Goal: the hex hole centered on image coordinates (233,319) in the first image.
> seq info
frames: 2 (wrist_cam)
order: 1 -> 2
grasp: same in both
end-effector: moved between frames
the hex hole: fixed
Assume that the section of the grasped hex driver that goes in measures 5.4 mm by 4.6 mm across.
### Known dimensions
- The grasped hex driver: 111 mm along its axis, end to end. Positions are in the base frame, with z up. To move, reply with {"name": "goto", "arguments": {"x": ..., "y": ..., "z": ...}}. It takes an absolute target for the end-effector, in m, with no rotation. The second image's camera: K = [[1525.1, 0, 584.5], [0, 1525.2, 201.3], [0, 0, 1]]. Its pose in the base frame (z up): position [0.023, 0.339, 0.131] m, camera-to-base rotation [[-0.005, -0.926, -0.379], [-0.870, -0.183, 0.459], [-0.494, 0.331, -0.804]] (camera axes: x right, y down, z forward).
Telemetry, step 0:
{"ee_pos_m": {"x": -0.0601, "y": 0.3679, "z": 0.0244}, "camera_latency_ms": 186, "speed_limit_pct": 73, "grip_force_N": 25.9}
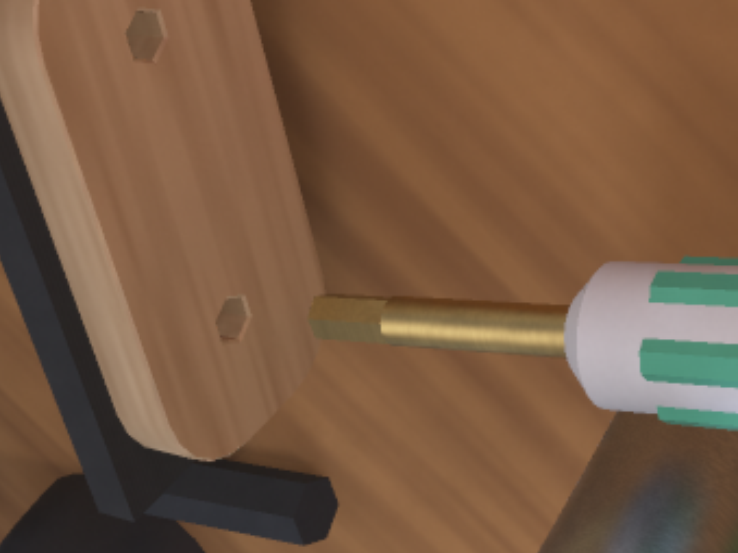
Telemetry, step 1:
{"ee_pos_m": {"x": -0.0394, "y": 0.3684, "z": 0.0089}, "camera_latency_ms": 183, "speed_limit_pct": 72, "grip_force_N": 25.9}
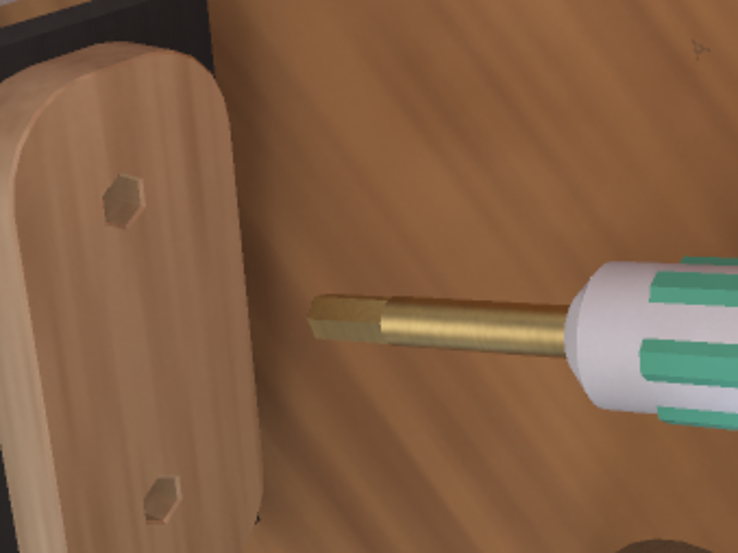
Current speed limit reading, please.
72%

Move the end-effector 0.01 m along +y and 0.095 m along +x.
{"name": "goto", "arguments": {"x": 0.0556, "y": 0.3784, "z": 0.0089}}

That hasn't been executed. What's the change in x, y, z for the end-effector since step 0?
{"x": 0.0207, "y": 0.0005, "z": -0.0155}
